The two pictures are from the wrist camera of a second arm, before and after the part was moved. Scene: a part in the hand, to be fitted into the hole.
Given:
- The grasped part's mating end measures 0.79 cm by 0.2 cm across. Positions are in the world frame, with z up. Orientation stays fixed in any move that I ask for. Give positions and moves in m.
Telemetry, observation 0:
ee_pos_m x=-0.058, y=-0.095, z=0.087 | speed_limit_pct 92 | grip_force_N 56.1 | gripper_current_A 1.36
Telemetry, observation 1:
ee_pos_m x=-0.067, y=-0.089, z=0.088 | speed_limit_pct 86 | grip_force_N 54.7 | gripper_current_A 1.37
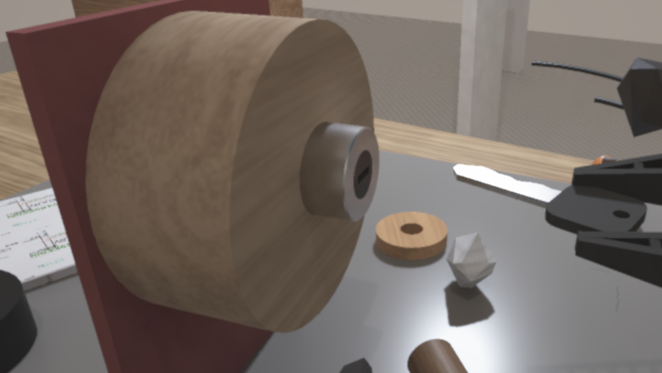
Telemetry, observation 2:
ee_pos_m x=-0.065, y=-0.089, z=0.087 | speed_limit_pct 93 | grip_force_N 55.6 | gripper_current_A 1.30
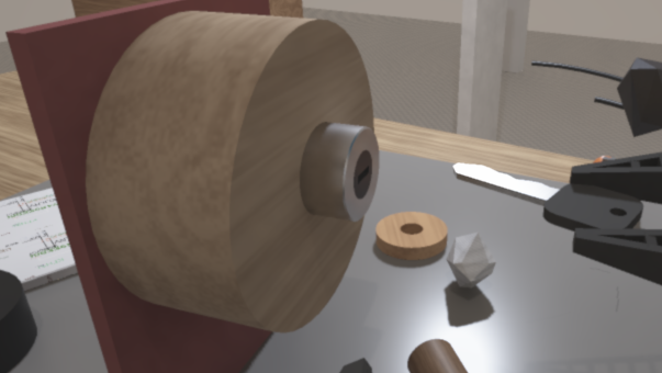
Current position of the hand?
x=-0.065, y=-0.089, z=0.087

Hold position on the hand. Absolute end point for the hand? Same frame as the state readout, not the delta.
x=-0.065, y=-0.089, z=0.087

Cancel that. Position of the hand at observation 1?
x=-0.067, y=-0.089, z=0.088
